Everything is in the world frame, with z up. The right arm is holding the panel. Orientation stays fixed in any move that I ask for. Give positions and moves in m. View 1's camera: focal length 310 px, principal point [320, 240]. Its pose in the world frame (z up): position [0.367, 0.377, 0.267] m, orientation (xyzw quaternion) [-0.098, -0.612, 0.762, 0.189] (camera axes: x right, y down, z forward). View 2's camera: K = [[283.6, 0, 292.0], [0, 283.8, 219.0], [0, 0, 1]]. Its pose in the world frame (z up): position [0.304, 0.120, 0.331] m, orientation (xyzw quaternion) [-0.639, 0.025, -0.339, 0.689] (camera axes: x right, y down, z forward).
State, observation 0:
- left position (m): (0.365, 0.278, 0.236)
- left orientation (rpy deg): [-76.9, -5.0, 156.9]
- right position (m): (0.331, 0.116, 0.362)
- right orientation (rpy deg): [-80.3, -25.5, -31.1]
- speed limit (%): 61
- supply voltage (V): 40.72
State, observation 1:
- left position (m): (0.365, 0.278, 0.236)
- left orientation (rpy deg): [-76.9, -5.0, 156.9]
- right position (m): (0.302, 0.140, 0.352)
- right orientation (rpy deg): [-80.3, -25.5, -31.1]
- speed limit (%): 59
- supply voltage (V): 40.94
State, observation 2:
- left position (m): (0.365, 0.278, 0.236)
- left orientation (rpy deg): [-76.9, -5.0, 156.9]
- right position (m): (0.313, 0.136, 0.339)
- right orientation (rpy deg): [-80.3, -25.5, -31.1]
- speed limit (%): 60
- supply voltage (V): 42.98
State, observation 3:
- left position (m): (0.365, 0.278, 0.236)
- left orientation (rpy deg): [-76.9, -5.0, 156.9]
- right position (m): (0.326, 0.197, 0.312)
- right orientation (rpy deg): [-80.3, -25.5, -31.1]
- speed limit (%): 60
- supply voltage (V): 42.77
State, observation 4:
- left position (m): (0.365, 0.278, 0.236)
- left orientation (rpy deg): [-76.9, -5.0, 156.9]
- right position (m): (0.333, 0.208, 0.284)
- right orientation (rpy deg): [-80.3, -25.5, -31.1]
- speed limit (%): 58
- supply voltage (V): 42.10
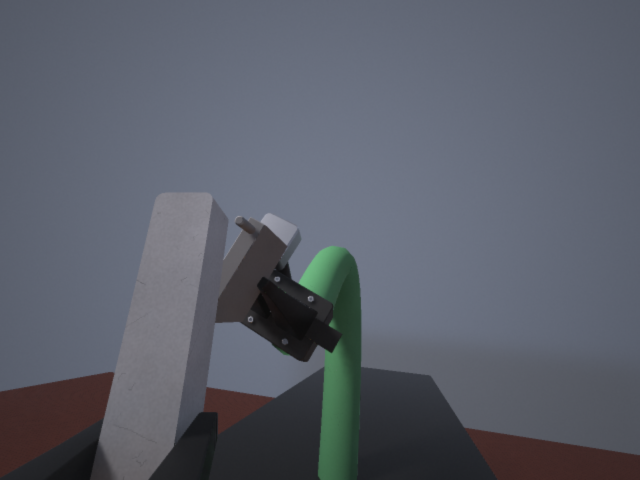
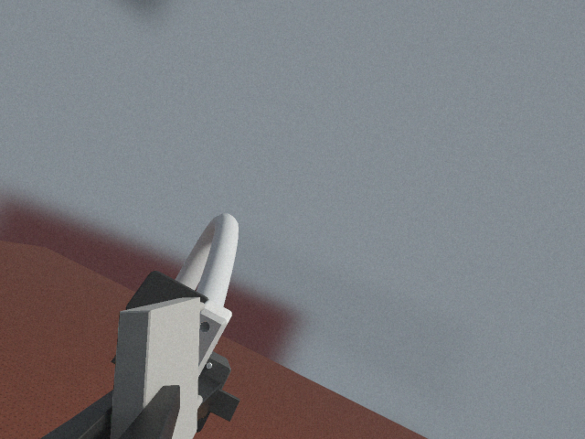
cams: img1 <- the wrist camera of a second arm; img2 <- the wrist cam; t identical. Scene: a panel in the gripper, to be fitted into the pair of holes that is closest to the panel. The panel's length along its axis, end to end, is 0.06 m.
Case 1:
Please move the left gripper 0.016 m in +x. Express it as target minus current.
(0.016, 0.000, 0.000)
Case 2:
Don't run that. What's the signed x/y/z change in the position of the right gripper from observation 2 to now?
(0.020, 0.072, -0.055)
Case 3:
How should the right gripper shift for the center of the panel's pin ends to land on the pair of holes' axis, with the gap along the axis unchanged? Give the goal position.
(0.329, 0.213, 0.268)
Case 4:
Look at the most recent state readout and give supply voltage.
42.10 V
